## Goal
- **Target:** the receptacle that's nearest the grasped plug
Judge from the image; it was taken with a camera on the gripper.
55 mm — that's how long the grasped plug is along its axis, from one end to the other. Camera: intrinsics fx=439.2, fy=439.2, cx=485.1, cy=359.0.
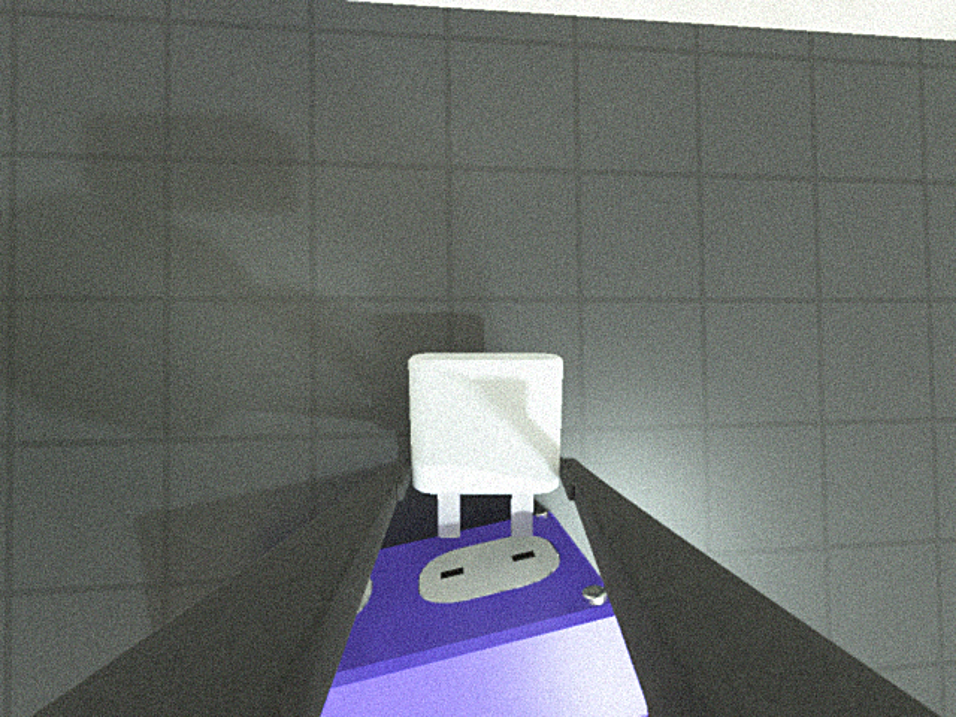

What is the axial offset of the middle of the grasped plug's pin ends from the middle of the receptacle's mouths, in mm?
8.3
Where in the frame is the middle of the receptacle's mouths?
(488, 564)
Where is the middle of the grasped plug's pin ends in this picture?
(485, 534)
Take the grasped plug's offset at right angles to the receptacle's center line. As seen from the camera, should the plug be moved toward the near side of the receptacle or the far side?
near
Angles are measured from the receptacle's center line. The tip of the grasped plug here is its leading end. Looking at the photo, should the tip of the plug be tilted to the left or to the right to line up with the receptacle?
To the right.
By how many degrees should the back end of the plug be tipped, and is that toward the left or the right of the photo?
10°, toward the left.
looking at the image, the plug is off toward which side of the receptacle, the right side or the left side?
the right side
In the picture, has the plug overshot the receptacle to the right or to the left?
It has overshot to the right.
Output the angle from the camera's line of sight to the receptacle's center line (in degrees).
66
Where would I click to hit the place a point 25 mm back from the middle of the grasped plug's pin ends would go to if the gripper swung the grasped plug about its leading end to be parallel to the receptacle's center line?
(470, 454)
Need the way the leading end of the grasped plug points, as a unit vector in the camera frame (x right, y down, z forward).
[0.00, 0.99, 0.17]
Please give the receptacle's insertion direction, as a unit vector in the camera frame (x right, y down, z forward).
[0.19, 0.98, 0.00]
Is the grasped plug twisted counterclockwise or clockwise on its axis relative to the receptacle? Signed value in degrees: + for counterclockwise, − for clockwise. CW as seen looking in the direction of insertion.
-6
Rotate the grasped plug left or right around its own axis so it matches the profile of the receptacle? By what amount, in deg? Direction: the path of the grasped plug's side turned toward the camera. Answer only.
6° right
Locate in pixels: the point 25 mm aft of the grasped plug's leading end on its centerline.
(485, 457)
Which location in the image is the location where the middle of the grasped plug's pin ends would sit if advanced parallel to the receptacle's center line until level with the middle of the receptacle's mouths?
(490, 561)
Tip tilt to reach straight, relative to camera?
11° toward the camera.
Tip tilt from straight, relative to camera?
11° away from the camera.
